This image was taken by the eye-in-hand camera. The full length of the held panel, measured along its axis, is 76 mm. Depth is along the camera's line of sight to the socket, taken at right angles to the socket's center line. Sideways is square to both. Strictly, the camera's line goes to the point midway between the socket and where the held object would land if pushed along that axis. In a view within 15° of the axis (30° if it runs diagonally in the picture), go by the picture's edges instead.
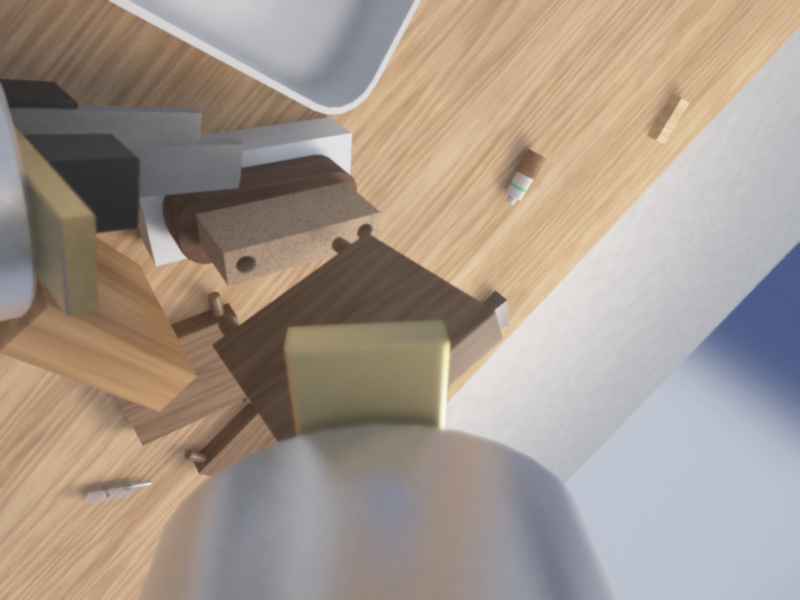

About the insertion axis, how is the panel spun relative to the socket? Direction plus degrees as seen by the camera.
CCW 22°

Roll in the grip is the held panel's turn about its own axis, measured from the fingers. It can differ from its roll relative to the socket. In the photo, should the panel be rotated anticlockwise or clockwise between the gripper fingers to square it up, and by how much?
It should be rotated 22° clockwise between the fingers.

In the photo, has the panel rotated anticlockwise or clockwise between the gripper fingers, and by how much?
It has rotated 22° anticlockwise between the fingers.

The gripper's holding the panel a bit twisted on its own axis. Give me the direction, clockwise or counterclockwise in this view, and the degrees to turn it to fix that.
Clockwise, 22°

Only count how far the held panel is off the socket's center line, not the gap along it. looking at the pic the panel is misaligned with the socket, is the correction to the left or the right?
to the right

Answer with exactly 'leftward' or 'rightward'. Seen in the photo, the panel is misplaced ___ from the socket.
leftward

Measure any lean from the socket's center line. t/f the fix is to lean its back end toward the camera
false

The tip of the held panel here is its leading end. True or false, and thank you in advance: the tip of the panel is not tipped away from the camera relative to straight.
False
